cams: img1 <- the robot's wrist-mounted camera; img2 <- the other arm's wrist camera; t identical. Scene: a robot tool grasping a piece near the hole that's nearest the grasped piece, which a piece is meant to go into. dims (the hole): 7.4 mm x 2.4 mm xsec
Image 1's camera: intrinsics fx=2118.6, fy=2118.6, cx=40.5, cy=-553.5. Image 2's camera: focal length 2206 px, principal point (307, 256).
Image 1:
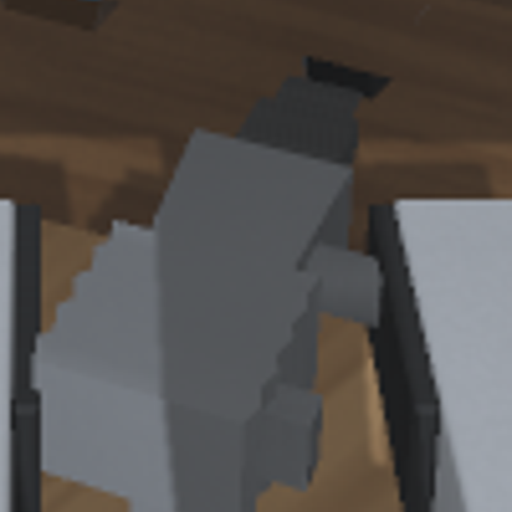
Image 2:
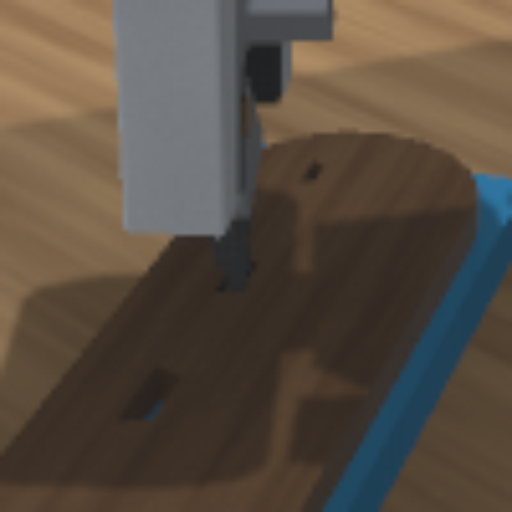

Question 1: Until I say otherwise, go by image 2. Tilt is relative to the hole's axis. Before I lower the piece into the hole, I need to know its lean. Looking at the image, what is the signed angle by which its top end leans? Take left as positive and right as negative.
6°
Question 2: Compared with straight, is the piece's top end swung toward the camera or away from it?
The top end is swung toward the camera.
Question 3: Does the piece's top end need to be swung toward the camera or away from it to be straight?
The top end needs to be swung away from the camera.
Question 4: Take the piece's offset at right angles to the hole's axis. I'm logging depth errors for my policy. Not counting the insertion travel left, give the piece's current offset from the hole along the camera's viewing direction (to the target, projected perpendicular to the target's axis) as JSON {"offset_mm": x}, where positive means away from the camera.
{"offset_mm": -1.4}
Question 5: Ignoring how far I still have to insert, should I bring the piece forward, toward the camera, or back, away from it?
I should bring it back.
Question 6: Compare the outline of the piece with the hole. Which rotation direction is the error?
Counterclockwise
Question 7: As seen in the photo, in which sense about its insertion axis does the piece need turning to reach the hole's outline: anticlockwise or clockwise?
clockwise
